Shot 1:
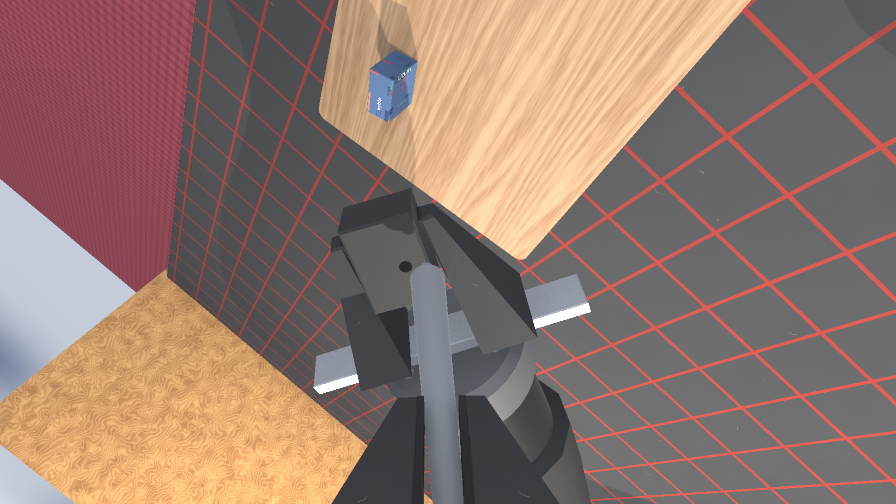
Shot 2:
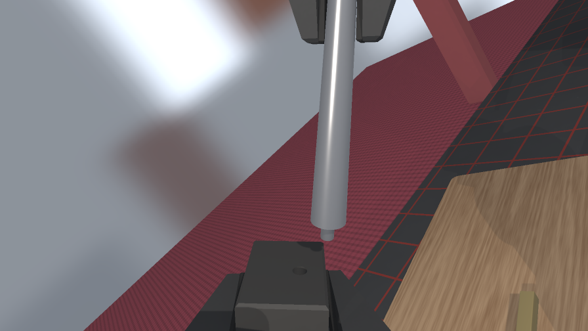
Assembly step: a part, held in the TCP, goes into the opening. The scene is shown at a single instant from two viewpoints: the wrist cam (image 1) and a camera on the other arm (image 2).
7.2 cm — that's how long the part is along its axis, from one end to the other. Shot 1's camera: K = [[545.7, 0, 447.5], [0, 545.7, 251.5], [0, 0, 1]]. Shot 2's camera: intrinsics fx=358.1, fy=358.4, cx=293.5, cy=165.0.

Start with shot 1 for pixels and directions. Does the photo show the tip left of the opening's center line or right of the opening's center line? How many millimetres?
6 mm right

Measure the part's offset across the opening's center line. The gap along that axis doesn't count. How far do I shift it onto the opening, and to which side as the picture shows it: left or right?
6 mm to the left

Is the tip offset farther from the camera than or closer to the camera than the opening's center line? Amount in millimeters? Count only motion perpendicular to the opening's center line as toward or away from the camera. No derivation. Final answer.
5 mm closer

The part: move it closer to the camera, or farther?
Farther

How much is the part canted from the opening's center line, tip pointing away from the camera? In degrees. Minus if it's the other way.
-3

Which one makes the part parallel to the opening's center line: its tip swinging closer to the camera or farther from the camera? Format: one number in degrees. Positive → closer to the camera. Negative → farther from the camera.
-3

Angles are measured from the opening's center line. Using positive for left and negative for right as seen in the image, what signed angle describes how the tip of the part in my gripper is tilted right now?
2°

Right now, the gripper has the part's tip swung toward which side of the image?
Left
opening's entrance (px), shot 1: (405, 266)
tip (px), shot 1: (426, 267)
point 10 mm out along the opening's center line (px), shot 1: (405, 286)
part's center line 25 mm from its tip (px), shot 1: (432, 328)
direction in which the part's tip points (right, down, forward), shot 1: [-0.09, -0.57, 0.82]
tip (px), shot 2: (327, 237)
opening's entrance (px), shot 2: (299, 270)
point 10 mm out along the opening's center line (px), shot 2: (300, 237)
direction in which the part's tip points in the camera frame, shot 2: [-0.02, 0.94, 0.35]
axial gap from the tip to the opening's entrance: 8 mm
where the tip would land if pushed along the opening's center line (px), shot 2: (326, 264)
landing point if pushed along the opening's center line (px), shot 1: (425, 251)

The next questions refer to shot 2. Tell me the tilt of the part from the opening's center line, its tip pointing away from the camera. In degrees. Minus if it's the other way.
3

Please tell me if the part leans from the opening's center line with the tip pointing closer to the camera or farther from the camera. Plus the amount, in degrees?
3 degrees farther
